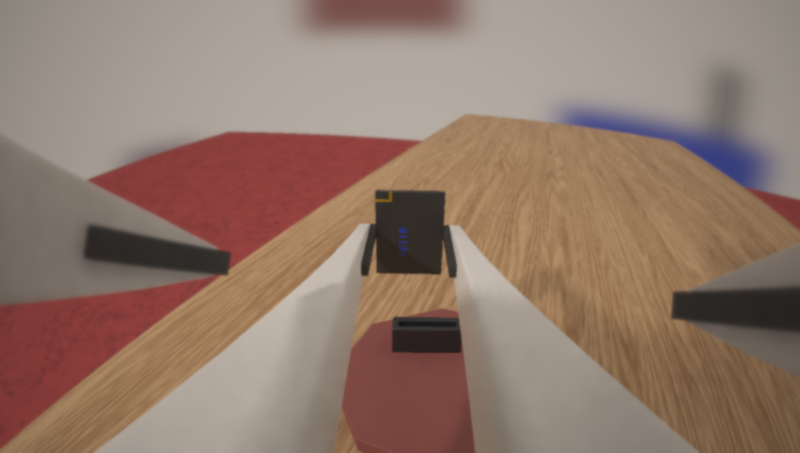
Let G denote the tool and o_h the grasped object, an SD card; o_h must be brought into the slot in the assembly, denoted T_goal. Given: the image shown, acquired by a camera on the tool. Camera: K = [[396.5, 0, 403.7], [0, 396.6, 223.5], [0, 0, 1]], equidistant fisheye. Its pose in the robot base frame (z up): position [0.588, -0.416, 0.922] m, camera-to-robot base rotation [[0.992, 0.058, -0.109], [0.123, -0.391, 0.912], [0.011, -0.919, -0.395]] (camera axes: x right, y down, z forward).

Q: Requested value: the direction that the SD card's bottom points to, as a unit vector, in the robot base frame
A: [0.00, 0.00, -1.00]
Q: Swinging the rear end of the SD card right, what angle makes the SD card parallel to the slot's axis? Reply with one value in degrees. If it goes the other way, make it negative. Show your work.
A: Bottom at [408, 272]
30 mm back along its center line: [410, 196]
If it were straight, that would be at [410, 196]
The difference has a component of 0.1 px left
At about 2.92 px/mm, that's 0.1 / 2.92 = 0.0 mm
Its rear end leans asin(0.0 / 30) = 0° that way
Answer: 0
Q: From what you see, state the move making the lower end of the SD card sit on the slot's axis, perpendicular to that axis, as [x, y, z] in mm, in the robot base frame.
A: [7.3, 15.0, 0.0]
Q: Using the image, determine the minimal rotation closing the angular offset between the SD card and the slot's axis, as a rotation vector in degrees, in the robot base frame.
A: [0, 0, 0]
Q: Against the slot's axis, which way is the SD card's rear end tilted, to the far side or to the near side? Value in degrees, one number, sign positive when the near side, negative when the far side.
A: 0
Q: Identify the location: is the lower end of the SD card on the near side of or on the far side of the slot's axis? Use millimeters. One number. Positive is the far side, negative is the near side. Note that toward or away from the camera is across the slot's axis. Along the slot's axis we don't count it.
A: -14.4
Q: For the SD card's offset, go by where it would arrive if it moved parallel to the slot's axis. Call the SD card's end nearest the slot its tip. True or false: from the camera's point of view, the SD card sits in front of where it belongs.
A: True
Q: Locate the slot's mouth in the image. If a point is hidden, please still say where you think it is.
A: [427, 323]
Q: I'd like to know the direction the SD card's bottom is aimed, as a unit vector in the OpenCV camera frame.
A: [-0.01, 0.92, 0.39]
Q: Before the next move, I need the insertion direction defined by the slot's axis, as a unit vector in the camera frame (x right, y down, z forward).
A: [-0.01, 0.92, 0.39]
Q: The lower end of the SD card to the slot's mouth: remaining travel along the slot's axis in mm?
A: 34.3 mm
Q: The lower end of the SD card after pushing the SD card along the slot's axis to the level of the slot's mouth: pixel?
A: [407, 343]
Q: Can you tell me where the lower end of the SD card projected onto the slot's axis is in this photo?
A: [430, 255]
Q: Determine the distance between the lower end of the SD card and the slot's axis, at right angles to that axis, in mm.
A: 16.6 mm
